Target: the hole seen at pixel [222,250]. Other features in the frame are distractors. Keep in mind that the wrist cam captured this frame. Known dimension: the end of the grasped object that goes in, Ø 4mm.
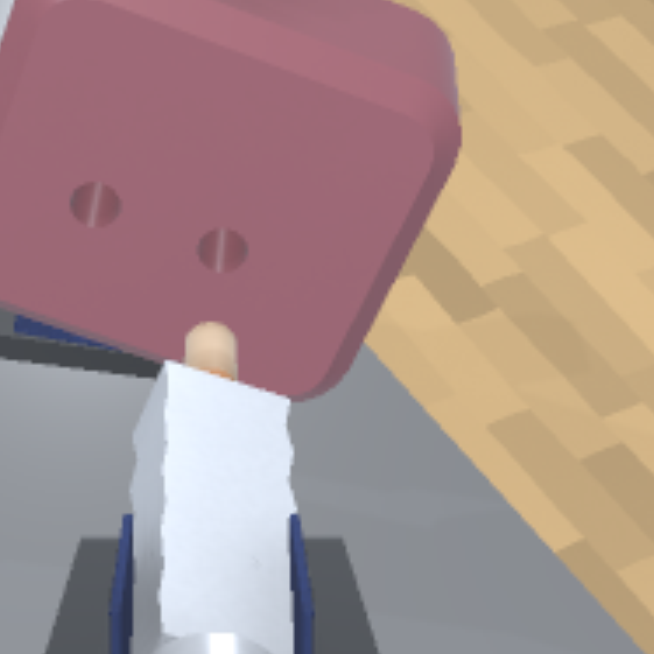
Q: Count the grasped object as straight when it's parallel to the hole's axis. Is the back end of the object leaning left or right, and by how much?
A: Right, 3.2°
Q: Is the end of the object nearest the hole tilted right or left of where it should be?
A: left
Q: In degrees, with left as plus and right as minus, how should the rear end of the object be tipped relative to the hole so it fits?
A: +3.2°
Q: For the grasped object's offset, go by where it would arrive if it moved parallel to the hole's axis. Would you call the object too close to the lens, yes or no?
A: Yes
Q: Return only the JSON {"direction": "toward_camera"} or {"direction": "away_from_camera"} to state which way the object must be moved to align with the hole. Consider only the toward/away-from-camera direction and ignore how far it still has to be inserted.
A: {"direction": "away_from_camera"}
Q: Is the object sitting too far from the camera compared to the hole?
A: No
